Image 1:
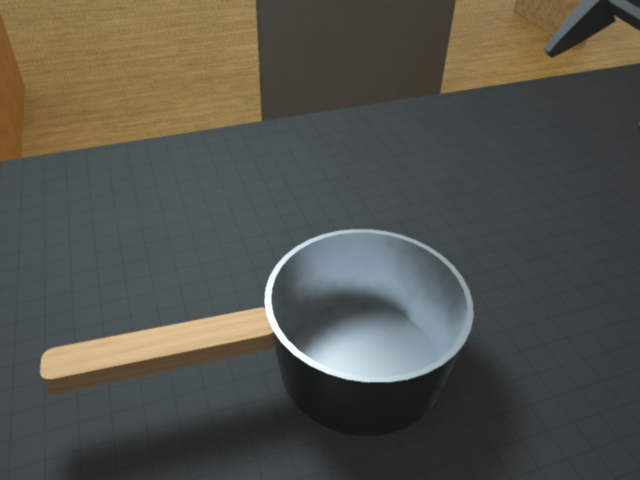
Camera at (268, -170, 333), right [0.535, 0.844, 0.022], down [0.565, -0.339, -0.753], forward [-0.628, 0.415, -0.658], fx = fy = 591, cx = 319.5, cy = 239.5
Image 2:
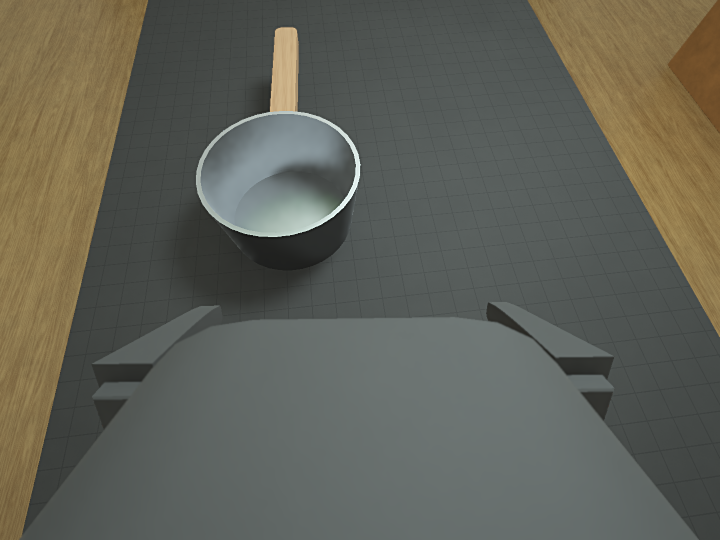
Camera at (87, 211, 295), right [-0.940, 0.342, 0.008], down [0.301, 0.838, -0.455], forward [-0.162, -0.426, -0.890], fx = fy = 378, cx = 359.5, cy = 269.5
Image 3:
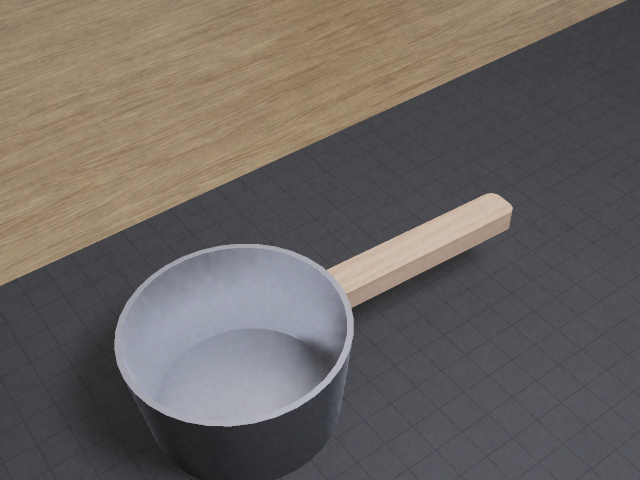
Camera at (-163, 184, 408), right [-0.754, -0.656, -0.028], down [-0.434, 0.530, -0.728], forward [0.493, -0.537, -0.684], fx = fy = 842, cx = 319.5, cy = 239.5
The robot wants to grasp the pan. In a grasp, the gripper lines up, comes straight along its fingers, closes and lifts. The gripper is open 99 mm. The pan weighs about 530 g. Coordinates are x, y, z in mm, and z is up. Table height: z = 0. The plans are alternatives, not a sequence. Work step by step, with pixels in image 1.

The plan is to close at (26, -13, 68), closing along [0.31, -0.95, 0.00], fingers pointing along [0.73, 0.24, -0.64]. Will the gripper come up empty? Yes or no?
Open fingertips: (263, 294) and (360, 218)
Their height above the table: 68 mm
Way in: clear.
The fingers overlap it by 1 mm from their tips.
They meet a corner or a slope.
That's too steep for friction to hold.
Answer: Yes

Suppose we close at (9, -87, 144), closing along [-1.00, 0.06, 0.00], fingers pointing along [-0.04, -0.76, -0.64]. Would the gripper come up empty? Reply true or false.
Open fingertips: (158, 137) and (220, 232)
Their height above the table: 144 mm
Way in: clear.
Between the pads: nothing. They close 99 mm to the side of it.
Answer: true
